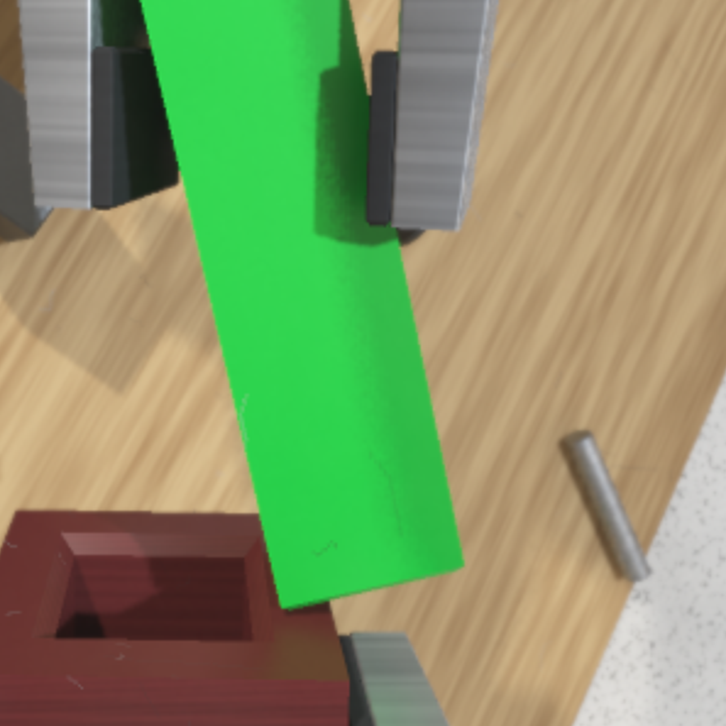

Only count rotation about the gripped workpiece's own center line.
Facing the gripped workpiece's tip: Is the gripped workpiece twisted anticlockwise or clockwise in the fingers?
Clockwise
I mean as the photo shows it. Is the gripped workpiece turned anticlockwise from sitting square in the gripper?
Yes
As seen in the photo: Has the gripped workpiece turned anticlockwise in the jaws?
Yes
